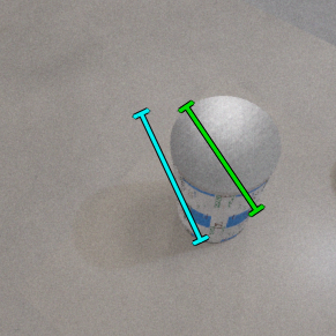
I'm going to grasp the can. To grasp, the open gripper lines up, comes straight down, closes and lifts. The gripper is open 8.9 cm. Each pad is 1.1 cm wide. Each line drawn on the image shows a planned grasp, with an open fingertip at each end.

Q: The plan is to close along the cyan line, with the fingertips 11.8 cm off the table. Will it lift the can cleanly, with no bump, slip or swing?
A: No
